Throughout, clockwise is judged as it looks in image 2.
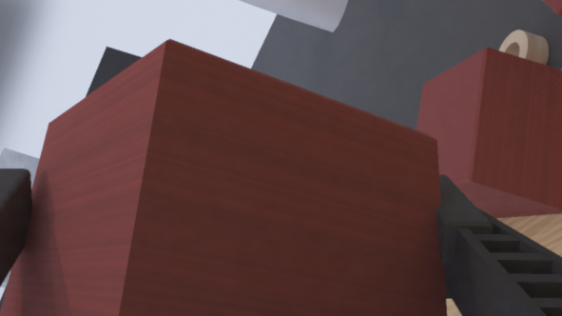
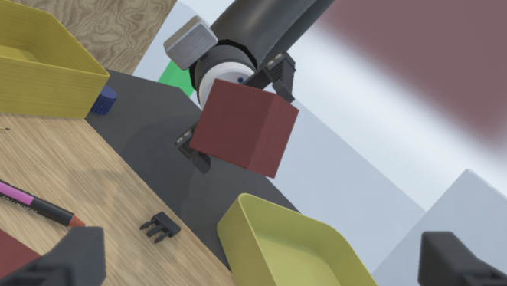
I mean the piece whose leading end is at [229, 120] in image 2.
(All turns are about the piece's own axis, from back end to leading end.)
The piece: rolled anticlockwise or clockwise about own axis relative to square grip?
Anticlockwise
